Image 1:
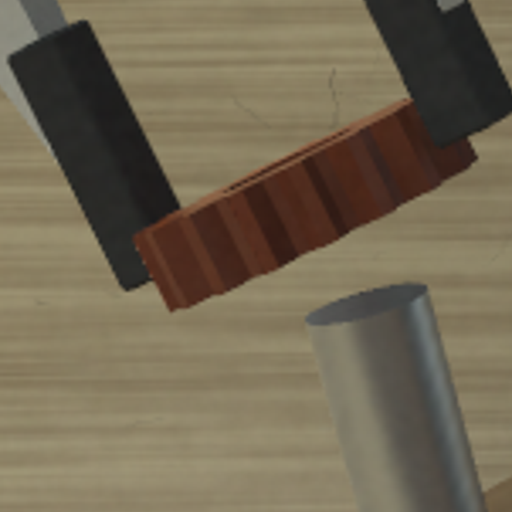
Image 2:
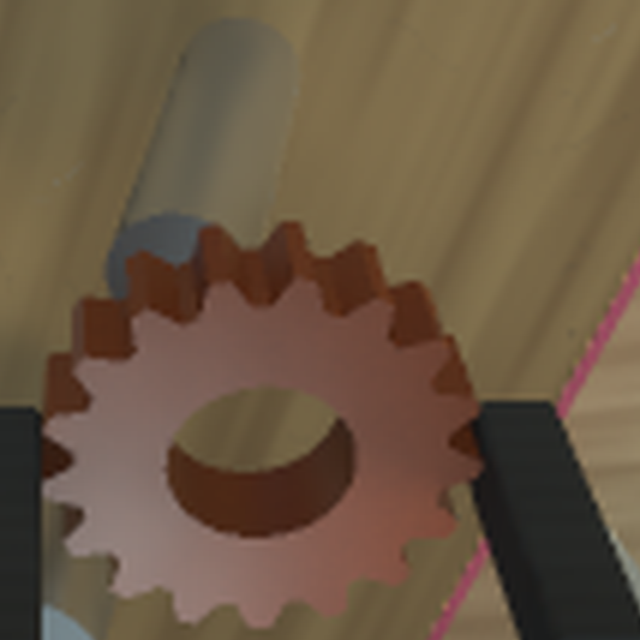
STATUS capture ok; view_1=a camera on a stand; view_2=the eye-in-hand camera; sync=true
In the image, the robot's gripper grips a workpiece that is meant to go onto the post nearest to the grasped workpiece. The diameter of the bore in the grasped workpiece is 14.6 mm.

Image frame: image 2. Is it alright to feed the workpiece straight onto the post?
Not yet. Tilt the workpiece's back end 13° left, pivoting on its leading end. Shift the workpiece 8 mm left and 6 mm towards the camera. Then slide it straight on.
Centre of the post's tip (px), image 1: (366, 304)
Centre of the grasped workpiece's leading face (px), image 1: (323, 235)
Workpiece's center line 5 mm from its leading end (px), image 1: (300, 189)
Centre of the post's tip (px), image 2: (178, 278)
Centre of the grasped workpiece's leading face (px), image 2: (250, 400)
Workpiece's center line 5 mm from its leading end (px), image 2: (257, 439)
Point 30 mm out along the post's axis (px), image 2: (107, 514)
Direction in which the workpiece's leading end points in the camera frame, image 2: [-0.02, -0.49, 0.87]
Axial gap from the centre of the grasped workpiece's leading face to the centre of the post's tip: 6 mm
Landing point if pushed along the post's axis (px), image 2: (258, 359)
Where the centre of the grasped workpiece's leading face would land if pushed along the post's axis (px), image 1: (338, 290)
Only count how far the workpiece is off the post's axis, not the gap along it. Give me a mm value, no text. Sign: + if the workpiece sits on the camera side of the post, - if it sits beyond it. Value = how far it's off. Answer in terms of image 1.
-10
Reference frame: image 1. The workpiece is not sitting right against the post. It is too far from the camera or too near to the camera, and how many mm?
Too far from the camera, by 10 mm.
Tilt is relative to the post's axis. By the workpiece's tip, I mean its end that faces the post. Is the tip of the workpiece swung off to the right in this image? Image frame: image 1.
Yes.
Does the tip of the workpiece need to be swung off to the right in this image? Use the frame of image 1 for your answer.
No.
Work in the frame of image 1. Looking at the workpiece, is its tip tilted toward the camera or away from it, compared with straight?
toward
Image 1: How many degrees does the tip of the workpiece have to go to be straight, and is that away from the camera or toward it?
7°, away from the camera
